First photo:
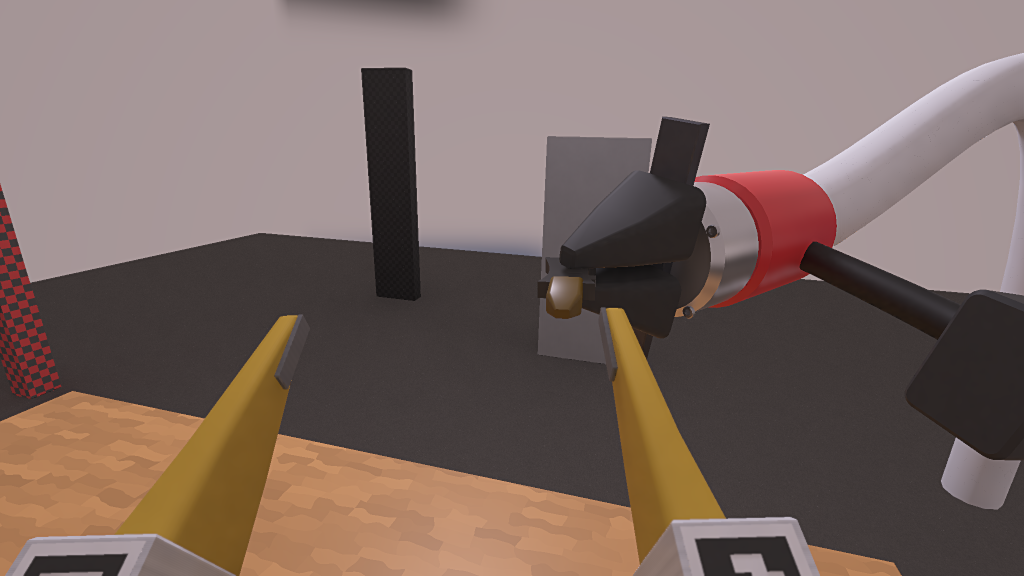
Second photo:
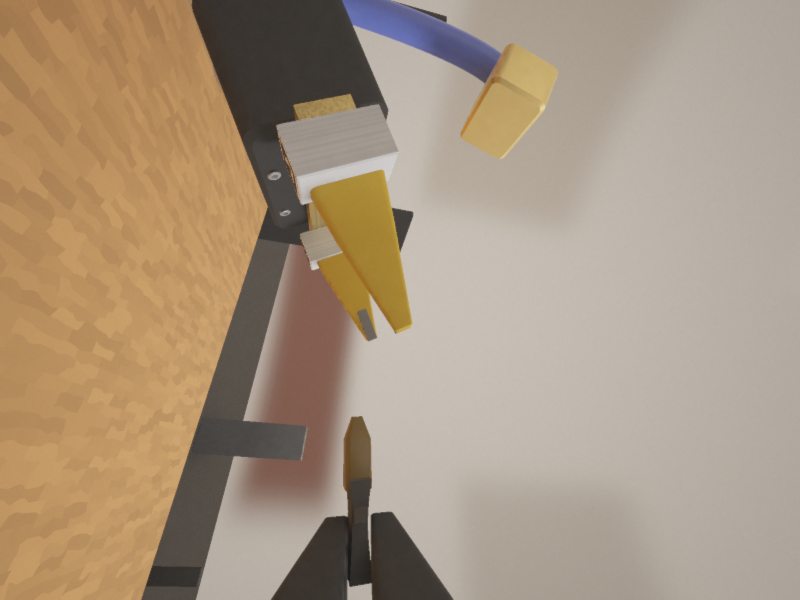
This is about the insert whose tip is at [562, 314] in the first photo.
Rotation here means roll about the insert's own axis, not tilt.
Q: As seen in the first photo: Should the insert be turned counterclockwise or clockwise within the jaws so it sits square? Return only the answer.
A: clockwise
